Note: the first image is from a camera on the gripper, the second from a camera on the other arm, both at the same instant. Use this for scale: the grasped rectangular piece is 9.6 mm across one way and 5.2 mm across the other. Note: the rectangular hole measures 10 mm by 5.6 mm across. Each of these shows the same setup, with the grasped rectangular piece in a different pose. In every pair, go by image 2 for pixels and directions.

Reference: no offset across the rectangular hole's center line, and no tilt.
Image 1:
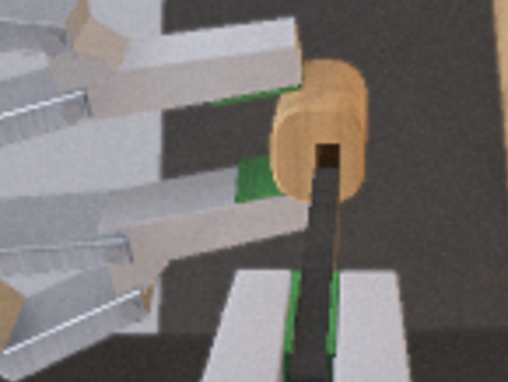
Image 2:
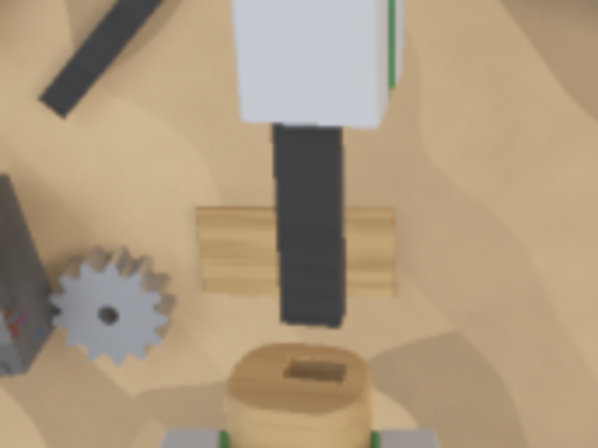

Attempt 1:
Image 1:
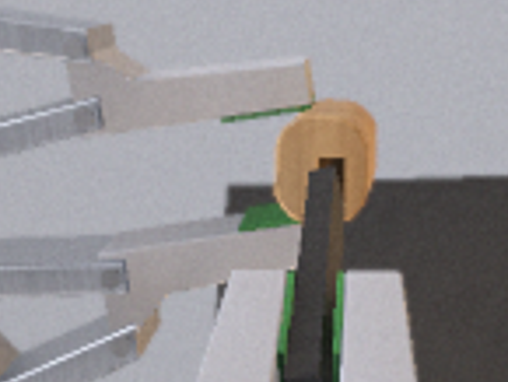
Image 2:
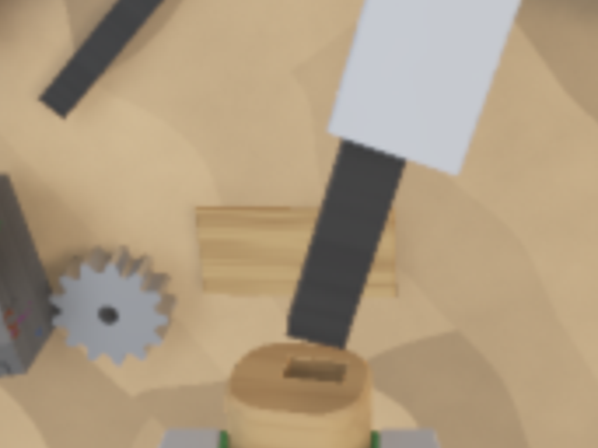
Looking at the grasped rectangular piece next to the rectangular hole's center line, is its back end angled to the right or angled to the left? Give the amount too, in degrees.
right, 17°
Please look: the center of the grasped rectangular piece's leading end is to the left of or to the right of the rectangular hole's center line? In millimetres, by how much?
0 mm
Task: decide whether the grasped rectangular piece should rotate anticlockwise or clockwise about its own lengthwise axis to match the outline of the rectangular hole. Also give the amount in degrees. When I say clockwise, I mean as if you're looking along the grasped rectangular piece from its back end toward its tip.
clockwise, 13°
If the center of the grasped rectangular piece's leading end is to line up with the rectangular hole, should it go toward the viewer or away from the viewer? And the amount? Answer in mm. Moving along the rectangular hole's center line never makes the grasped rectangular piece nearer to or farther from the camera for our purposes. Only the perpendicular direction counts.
0 mm
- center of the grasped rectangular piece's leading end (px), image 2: [314, 335]
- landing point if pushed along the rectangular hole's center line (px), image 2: [315, 369]
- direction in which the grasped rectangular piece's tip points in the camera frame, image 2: [-0.28, 0.90, 0.33]

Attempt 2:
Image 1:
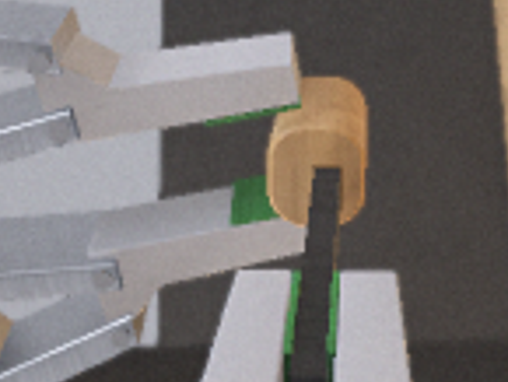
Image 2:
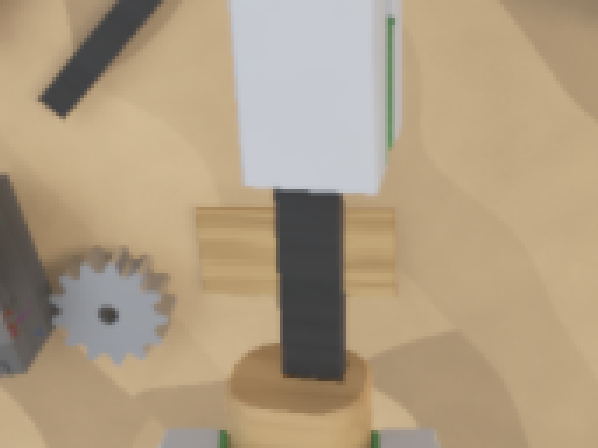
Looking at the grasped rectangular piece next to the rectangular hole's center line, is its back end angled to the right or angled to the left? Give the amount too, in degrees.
0°
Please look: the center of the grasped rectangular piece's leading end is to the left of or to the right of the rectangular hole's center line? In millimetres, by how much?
0 mm
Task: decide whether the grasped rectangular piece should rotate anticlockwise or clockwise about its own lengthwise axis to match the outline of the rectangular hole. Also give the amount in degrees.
0°
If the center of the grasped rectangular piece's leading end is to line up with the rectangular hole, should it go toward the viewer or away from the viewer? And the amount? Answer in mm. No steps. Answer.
0 mm
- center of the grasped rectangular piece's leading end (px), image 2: [314, 368]
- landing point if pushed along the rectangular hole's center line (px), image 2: [314, 369]
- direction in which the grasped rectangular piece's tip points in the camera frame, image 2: [0.01, 0.93, 0.37]

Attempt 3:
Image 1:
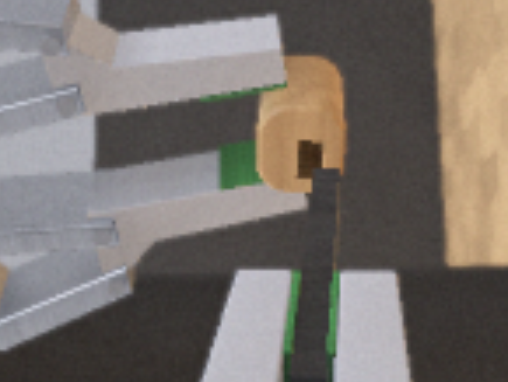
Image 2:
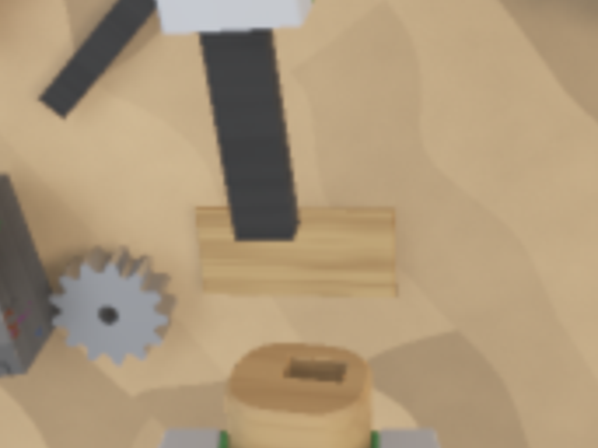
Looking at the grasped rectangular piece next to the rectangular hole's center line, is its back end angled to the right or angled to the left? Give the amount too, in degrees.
left, 5°
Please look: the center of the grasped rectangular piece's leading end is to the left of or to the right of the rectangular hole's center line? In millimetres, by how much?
left, 7 mm
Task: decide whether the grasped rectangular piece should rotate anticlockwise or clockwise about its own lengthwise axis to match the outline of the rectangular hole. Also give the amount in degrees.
clockwise, 3°
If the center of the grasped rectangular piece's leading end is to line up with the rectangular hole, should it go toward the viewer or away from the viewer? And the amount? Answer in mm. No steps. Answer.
toward, 5 mm
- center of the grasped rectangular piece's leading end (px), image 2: [268, 233]
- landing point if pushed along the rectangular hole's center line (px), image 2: [274, 354]
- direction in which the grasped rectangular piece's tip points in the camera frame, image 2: [0.10, 0.90, 0.42]
